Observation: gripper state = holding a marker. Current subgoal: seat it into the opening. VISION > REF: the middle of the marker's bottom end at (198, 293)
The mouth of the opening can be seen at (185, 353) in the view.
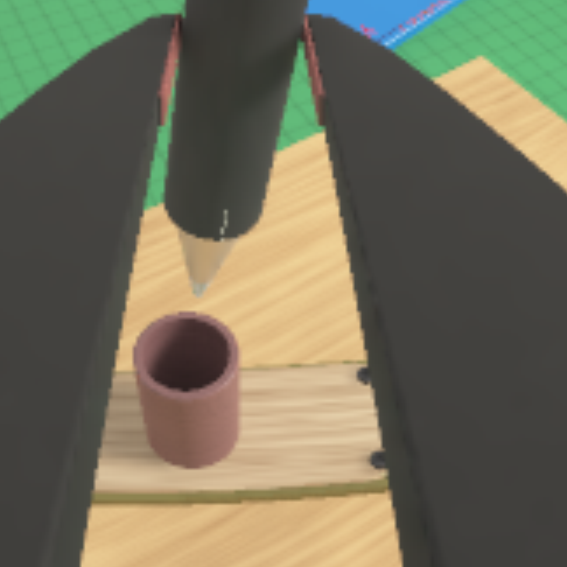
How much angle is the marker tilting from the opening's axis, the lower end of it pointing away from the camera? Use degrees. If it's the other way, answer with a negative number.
0.9

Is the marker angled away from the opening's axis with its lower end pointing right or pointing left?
left

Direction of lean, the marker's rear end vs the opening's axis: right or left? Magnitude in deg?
right, 7.5 degrees

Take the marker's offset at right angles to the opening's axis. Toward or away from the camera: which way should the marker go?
Away from the camera

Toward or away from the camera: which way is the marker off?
Toward the camera

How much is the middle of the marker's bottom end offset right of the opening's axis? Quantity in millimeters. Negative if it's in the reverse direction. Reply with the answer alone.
3.8

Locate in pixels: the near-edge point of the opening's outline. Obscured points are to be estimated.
(188, 391)

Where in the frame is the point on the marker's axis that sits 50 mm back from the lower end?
(227, 117)

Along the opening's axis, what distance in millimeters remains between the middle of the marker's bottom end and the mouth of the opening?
42.5 mm

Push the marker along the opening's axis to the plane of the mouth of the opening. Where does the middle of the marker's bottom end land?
(204, 394)
